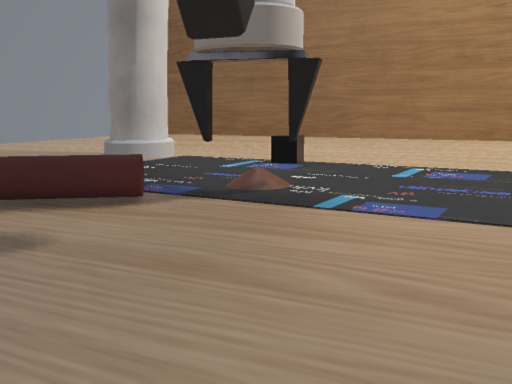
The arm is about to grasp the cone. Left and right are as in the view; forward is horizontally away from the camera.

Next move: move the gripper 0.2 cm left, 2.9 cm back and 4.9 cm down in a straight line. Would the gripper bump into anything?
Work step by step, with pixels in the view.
Path of the gripper's tip: (249, 141) to (246, 211)
Height above the table: 3.4 cm to -1.4 cm
After 4.0 cm, a finger hits the table at (202, 190).
Answer: Yes
